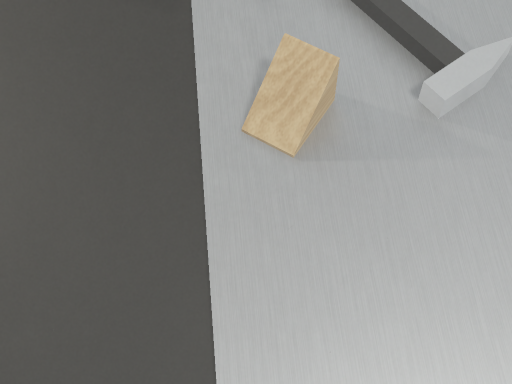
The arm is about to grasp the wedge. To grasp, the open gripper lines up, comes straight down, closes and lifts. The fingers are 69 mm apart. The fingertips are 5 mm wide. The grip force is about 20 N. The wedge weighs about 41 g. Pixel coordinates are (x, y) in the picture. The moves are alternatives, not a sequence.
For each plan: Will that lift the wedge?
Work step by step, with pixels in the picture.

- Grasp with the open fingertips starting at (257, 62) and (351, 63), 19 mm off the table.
Way in: clear.
The fingers overlap it by 28 mm from their tips.
They meet a corner or a slope.
That's too steep for friction to hold.
Answer: No.

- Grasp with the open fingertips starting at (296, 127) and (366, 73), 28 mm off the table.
Way in: clear.
Between the pads: nothing. They close 3 mm to the side of it.
Answer: No.
